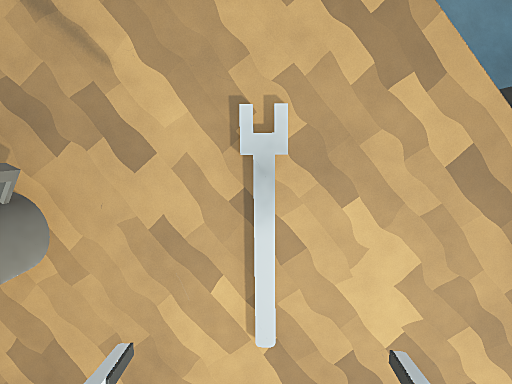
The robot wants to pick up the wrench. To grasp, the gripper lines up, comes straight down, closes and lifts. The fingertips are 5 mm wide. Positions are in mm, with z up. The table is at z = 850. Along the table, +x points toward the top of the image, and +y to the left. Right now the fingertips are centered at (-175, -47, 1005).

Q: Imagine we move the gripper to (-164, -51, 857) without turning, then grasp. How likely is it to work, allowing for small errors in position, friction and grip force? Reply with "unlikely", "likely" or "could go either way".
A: likely

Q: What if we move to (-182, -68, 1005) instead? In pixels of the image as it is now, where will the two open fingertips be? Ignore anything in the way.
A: (196, 368) and (451, 376)

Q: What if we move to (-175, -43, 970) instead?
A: (157, 298) and (347, 302)

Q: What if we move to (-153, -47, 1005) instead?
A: (130, 286) and (393, 292)

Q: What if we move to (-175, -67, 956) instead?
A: (215, 284) and (389, 289)

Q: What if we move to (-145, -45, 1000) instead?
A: (127, 258) and (380, 264)

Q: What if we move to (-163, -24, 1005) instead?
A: (61, 313) and (318, 320)
